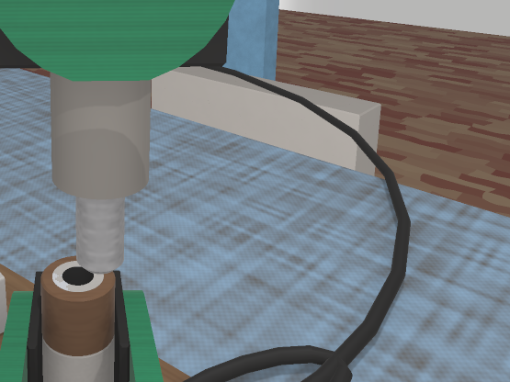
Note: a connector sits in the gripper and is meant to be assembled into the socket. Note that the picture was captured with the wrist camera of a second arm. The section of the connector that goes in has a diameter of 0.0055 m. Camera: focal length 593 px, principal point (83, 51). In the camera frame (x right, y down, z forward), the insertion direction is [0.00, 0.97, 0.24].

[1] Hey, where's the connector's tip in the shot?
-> (100, 264)

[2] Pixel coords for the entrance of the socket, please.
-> (77, 275)

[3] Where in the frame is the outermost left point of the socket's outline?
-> (62, 275)

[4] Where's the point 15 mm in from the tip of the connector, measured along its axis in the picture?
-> (100, 142)

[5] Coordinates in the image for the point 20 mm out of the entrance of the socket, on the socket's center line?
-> (77, 180)

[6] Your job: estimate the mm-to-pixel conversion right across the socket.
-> 5.2

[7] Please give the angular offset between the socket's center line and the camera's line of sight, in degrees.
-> 55

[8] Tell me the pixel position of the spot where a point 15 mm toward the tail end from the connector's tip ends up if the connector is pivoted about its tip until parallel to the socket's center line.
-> (100, 142)

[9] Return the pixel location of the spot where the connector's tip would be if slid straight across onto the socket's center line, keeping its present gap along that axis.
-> (77, 135)

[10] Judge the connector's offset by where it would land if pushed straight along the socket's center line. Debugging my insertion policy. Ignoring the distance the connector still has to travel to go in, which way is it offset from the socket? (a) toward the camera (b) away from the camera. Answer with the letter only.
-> a

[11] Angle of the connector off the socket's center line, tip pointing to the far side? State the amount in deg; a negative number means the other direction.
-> 0
